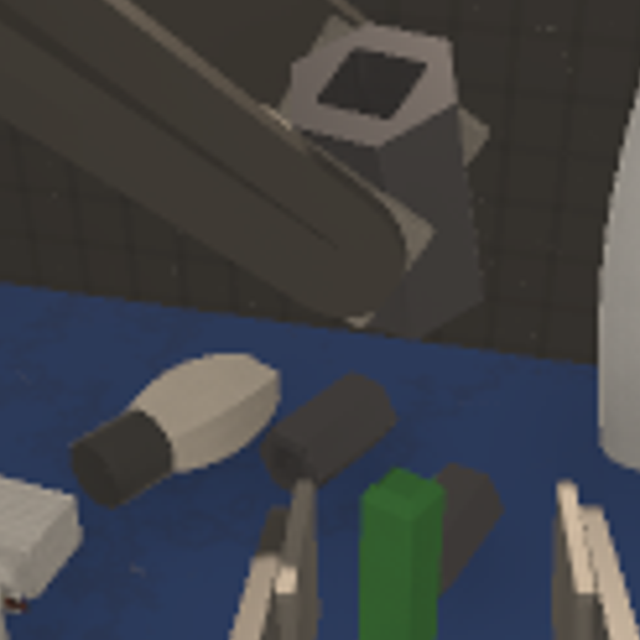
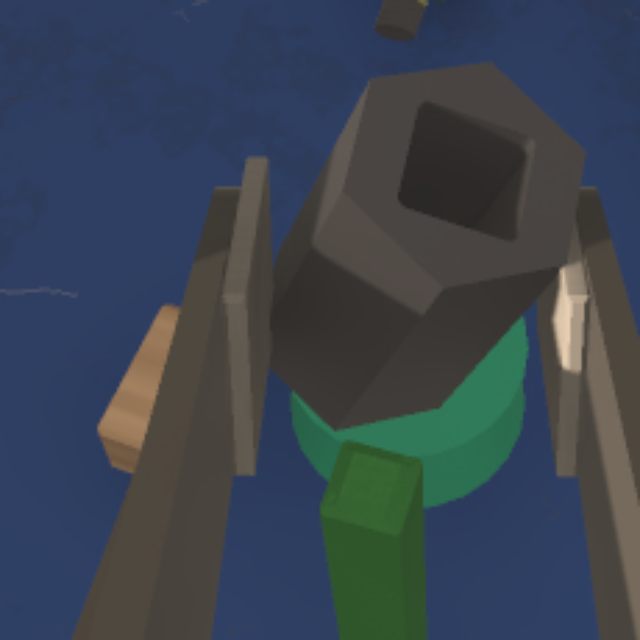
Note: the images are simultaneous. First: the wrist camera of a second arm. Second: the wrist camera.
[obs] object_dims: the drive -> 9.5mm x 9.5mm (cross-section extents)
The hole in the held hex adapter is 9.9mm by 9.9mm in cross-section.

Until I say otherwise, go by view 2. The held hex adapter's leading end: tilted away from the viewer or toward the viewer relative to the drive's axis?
Away
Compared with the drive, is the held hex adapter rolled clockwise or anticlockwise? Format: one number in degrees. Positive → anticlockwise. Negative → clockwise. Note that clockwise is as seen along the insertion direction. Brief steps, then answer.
Across its leading end, its midline runs from (264, 301) to (448, 359)
Matched to the drive, that would run from (267, 292) to (446, 367)
So it's rolled about 6° anticlockwise
Answer: 6
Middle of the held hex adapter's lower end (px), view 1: (411, 281)
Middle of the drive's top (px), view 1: (403, 483)
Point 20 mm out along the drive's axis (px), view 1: (407, 372)
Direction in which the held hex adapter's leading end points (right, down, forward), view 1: [0.13, 0.54, 0.84]
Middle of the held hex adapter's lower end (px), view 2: (357, 330)
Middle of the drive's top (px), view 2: (370, 479)
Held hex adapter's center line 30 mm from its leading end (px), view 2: (458, 185)
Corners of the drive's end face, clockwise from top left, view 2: (347, 440), (414, 457), (393, 520), (326, 502)
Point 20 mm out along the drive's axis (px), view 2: (363, 399)
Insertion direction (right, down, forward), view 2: [0.02, 0.53, 0.85]
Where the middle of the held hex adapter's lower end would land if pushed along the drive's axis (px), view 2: (370, 479)
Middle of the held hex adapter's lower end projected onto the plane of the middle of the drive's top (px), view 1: (403, 483)
